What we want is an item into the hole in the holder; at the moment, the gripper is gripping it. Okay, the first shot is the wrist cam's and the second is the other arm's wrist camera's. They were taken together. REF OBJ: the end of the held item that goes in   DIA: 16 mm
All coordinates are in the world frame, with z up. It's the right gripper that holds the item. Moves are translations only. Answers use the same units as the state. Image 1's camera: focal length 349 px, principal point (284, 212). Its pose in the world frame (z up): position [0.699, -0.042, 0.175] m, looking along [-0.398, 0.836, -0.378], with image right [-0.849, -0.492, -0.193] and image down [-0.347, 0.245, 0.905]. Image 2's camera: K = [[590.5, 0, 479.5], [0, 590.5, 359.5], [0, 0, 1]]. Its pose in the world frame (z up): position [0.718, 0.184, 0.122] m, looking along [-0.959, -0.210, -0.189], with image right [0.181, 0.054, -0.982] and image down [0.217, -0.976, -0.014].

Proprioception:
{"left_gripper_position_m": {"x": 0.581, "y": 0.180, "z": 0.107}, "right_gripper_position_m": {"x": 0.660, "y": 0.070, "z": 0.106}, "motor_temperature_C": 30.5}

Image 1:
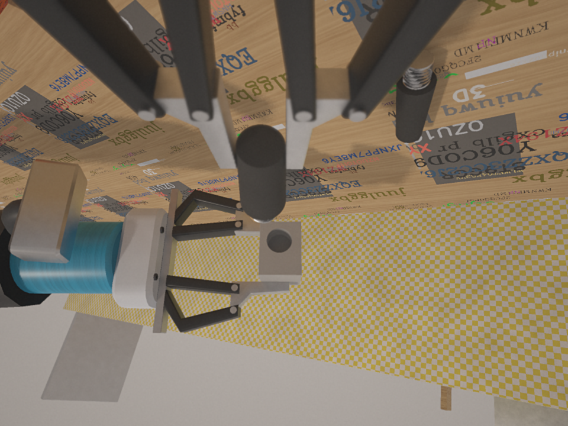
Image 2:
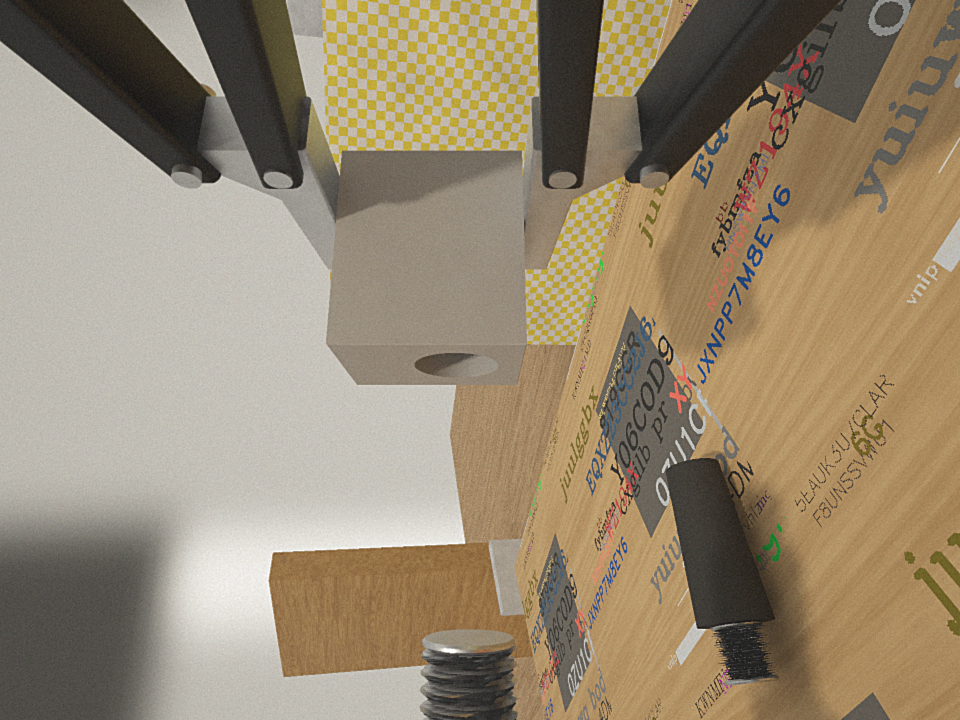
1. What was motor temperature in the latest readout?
30.5 C
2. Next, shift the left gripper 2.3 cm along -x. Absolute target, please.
{"x": 0.558, "y": 0.180, "z": 0.107}
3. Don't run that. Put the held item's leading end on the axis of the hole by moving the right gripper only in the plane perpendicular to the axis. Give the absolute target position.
{"x": 0.653, "y": 0.066, "z": 0.108}
